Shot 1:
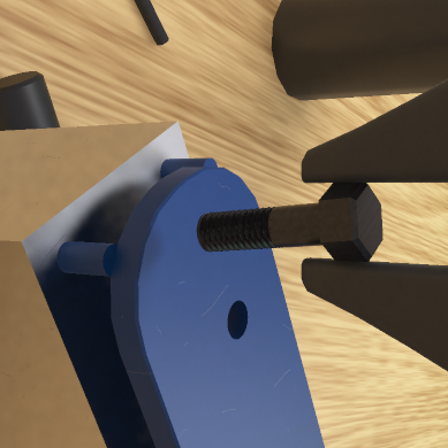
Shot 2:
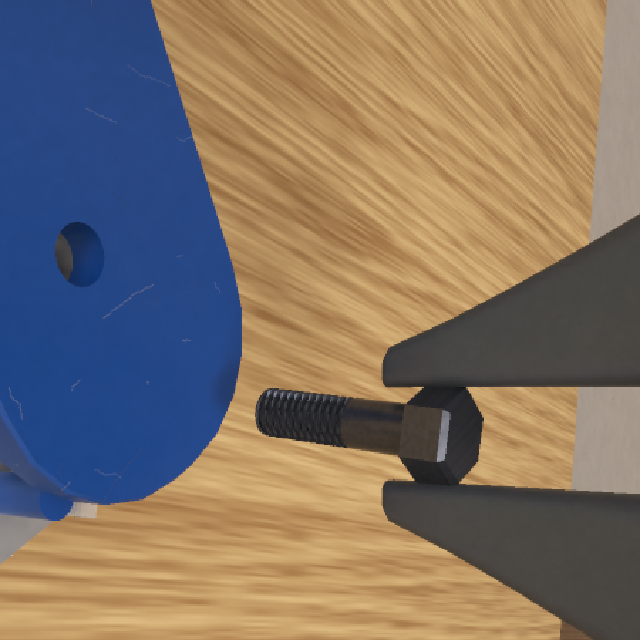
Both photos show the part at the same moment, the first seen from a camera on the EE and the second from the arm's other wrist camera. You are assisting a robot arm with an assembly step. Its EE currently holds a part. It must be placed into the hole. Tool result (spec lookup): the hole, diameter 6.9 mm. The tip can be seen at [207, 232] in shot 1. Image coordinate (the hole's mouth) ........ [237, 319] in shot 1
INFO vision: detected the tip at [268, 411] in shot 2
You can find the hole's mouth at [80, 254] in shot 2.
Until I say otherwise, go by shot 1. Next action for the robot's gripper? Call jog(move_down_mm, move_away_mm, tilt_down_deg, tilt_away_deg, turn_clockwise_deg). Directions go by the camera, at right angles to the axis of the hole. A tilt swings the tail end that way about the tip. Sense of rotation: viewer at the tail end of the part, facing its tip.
jog(13.6, 24.4, 5, 1, 0)
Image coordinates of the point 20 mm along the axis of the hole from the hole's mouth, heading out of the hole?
[342, 331]
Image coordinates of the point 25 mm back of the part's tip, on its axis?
[366, 220]
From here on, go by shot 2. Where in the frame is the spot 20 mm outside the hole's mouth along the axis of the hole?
[226, 237]
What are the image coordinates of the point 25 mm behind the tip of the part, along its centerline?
[459, 437]
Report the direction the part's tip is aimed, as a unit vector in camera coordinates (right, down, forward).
[-0.80, -0.10, 0.58]
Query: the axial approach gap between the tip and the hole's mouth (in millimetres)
8.5 mm
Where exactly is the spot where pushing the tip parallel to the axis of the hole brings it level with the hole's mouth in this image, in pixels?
[214, 410]
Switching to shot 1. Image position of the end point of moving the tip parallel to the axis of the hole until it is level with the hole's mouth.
[161, 230]
